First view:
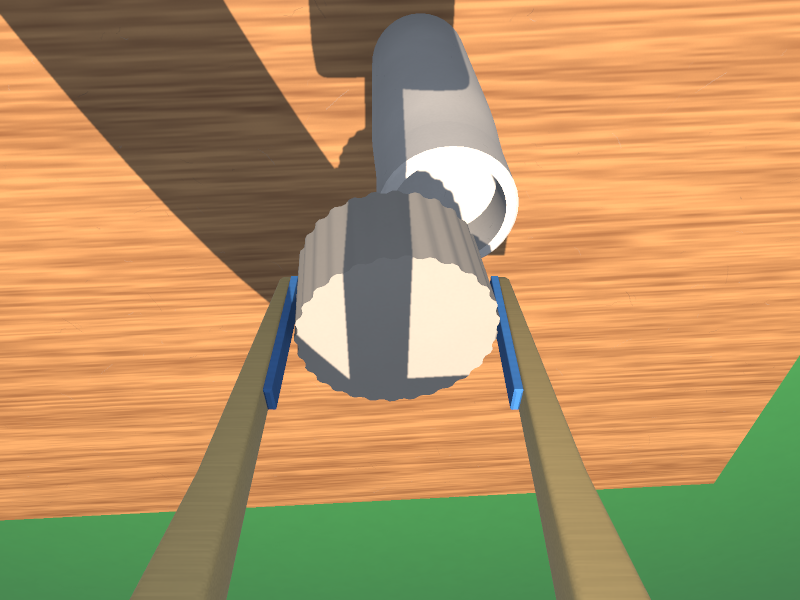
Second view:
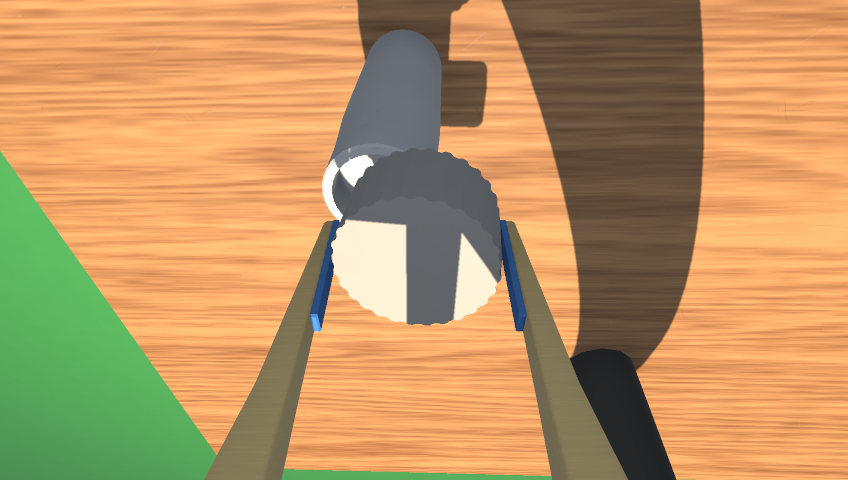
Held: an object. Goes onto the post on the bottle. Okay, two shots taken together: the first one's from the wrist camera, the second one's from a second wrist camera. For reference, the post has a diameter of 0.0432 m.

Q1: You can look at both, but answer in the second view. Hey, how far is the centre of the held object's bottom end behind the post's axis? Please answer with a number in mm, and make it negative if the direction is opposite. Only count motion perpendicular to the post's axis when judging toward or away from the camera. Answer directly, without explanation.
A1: -8.2
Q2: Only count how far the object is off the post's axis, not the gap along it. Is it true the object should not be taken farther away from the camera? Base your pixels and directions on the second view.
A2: No
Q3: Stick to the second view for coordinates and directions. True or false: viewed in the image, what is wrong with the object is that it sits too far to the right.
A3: True
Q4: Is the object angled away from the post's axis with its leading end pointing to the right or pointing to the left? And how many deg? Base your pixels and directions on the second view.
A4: right, 4°
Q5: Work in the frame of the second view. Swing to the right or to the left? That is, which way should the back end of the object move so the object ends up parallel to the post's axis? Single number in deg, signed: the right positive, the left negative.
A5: +4
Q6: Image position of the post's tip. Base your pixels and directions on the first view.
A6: (448, 214)
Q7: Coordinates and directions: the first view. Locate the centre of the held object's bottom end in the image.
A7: (389, 268)
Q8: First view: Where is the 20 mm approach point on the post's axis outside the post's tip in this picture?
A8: (455, 252)
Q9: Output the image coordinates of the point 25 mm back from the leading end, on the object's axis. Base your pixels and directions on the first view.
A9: (397, 331)
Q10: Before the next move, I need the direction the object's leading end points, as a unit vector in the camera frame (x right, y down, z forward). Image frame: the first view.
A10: [-0.10, -0.67, 0.74]
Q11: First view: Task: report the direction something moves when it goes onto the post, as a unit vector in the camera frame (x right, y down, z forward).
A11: [-0.04, -0.66, 0.75]
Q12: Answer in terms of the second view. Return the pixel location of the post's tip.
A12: (378, 195)
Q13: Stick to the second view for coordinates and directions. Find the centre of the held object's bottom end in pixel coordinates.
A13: (424, 215)
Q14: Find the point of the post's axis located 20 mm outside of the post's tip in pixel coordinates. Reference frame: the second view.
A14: (371, 227)
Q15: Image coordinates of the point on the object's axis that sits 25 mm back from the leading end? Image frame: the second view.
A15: (415, 264)
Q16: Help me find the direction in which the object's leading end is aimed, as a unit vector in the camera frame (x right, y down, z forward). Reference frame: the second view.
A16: [0.10, -0.63, 0.77]
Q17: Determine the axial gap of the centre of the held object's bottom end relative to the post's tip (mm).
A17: 19.3 mm
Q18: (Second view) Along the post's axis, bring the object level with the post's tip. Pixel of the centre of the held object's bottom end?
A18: (426, 184)
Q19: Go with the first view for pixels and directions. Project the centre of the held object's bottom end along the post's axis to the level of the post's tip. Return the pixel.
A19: (387, 230)
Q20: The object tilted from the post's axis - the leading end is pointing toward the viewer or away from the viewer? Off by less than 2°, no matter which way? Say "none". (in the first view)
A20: none
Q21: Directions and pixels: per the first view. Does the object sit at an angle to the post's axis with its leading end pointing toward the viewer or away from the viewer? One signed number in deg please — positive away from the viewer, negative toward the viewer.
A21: -1
